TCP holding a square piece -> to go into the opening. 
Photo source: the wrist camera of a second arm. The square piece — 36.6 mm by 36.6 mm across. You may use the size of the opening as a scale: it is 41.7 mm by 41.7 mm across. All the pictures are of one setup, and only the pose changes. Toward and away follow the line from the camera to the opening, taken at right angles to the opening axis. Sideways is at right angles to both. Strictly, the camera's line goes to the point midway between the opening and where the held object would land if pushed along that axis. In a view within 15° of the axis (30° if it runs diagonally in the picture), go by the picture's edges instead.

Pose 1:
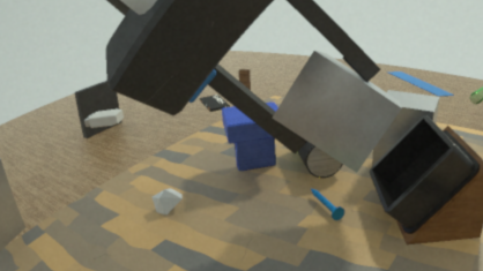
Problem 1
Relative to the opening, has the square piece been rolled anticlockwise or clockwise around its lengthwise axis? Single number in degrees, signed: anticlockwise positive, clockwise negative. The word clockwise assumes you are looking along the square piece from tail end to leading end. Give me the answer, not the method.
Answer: +1
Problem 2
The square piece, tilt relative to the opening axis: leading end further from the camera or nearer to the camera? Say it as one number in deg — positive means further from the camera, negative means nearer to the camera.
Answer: -19
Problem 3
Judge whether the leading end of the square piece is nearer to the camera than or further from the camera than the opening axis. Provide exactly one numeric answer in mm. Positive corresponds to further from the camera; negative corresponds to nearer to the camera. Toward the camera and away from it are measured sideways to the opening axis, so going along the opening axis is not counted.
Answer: +3
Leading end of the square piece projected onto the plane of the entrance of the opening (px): [405, 157]

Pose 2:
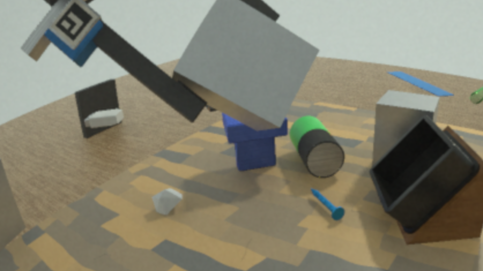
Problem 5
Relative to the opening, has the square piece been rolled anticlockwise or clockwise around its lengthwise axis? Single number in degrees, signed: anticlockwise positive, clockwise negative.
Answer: +30
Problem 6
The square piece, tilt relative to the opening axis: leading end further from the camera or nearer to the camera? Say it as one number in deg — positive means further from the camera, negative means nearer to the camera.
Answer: +5
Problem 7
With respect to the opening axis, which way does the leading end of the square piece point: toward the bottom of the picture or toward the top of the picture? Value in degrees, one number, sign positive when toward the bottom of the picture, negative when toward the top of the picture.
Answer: -8
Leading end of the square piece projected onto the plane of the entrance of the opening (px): [392, 179]

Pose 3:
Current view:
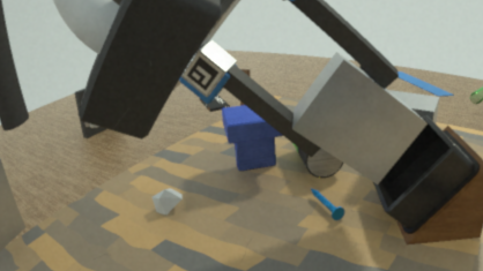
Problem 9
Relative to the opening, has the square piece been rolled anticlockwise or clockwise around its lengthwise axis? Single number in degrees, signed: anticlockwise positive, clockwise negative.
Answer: +2
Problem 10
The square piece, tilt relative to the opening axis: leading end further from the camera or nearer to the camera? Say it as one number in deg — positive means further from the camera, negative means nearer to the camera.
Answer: -4
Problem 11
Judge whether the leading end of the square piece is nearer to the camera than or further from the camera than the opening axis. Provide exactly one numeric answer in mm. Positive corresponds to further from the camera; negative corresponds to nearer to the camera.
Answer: -1
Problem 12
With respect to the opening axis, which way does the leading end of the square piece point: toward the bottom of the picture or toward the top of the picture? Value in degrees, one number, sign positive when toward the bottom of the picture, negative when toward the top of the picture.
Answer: -5
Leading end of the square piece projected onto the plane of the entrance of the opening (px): [410, 156]
